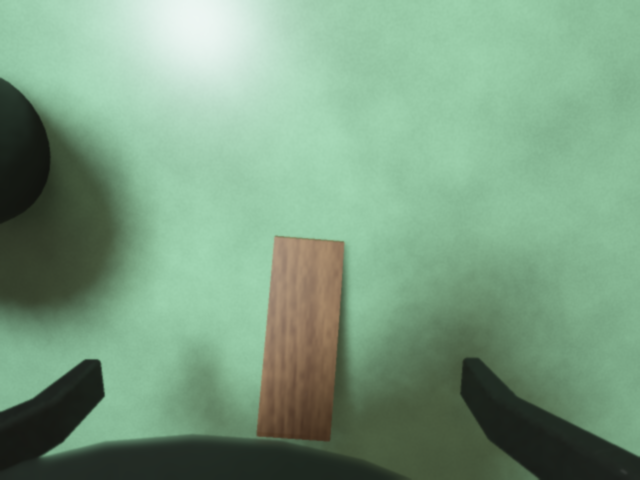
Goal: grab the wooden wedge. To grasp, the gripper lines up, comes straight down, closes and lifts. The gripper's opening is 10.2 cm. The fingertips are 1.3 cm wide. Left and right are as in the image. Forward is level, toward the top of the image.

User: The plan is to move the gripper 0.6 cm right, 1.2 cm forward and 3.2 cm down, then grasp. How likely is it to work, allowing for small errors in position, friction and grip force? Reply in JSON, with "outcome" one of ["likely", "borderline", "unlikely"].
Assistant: {"outcome": "unlikely"}

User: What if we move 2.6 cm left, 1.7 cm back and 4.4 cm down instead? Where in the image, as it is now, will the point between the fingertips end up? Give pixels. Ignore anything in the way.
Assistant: (227, 357)

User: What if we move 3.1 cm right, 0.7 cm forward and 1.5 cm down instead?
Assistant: (382, 333)

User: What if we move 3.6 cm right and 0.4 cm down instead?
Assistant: (404, 370)

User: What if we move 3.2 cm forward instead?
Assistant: (280, 271)

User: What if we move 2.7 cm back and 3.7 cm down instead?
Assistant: (292, 390)

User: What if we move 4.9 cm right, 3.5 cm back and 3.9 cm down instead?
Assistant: (416, 404)
